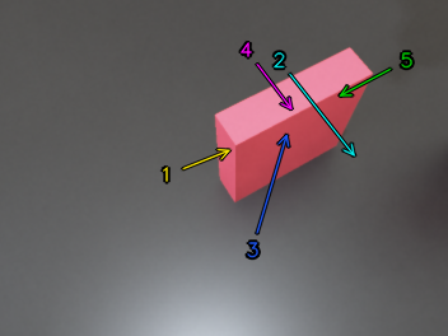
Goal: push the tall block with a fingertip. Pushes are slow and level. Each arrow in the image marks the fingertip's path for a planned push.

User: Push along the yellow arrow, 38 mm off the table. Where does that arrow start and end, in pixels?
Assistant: From (183, 168) to (228, 150)

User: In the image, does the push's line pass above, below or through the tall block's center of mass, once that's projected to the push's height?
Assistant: Through it

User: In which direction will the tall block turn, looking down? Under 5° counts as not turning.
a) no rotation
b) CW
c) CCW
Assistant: a
